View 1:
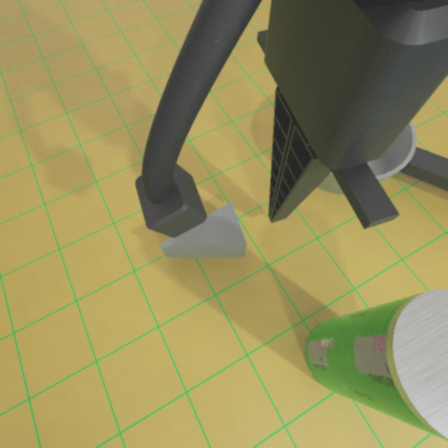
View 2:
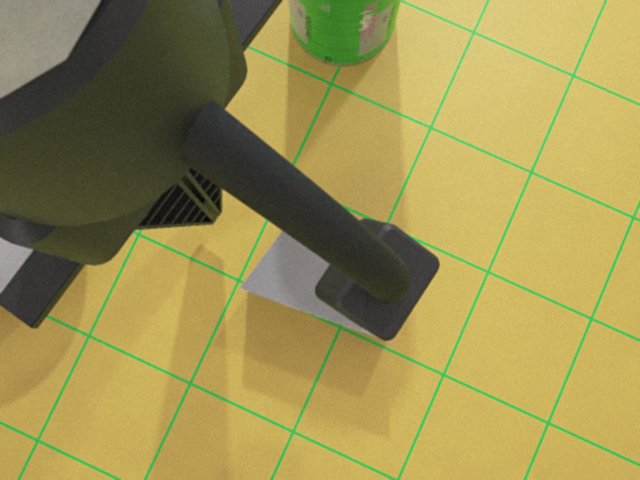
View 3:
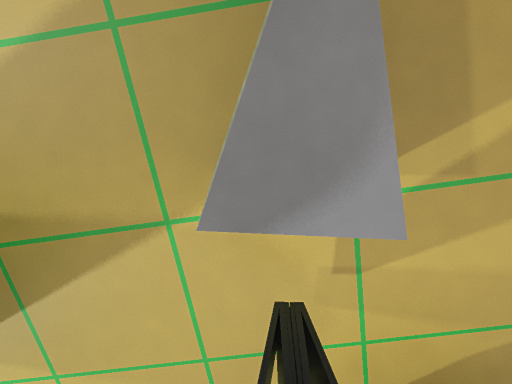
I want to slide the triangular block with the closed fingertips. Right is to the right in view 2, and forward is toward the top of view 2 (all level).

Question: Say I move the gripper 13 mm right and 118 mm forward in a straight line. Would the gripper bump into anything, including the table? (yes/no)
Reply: yes
